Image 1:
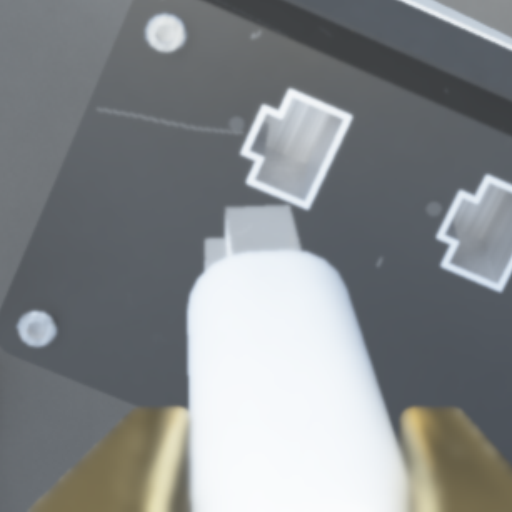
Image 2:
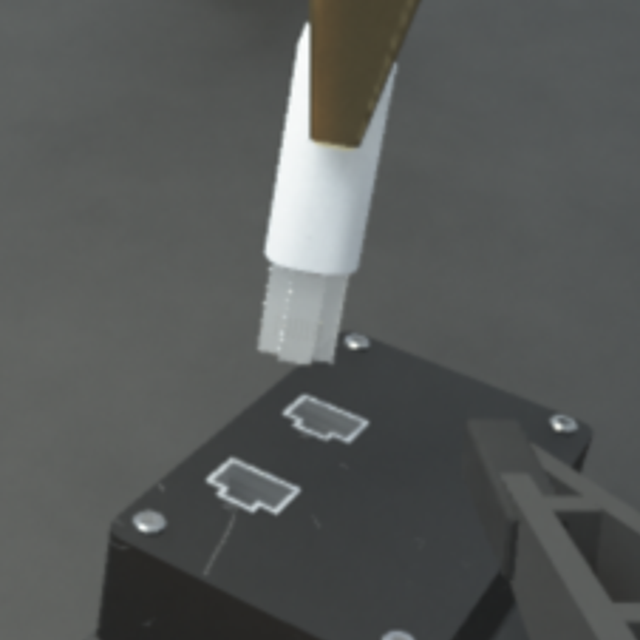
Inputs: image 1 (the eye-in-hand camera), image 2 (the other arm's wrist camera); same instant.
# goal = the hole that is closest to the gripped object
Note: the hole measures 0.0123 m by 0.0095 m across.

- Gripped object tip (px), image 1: (258,258)
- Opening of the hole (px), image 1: (298,149)
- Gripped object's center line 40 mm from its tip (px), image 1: (293,470)
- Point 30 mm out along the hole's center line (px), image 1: (292,239)
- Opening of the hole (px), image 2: (253,485)
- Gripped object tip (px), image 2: (295,349)
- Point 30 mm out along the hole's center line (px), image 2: (282,330)
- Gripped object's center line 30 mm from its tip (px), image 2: (327,165)
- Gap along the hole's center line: 29 mm
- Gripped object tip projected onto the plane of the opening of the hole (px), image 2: (266,500)
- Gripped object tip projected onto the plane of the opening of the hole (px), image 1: (270,167)
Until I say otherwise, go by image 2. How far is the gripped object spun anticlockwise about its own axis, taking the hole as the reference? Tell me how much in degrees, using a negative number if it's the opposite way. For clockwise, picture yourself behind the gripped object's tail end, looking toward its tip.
+24
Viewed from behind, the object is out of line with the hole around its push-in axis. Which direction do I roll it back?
Clockwise
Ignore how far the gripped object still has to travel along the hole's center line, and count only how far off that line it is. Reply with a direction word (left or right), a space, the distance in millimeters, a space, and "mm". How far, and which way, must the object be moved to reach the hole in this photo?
left 3 mm
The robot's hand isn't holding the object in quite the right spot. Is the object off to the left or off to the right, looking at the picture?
It's off to the right.
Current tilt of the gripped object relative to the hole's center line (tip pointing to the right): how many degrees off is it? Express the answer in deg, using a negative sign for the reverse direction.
+1
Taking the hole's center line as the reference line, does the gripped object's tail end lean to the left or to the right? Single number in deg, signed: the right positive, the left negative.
-1
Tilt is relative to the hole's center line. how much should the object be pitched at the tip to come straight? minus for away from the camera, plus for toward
-7°
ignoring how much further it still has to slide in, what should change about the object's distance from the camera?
make it farther
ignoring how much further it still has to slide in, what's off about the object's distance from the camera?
it's too close
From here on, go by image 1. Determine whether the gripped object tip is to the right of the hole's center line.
No
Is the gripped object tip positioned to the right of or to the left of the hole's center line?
Left
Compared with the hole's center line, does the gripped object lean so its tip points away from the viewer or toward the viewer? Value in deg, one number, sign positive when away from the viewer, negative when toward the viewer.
+1
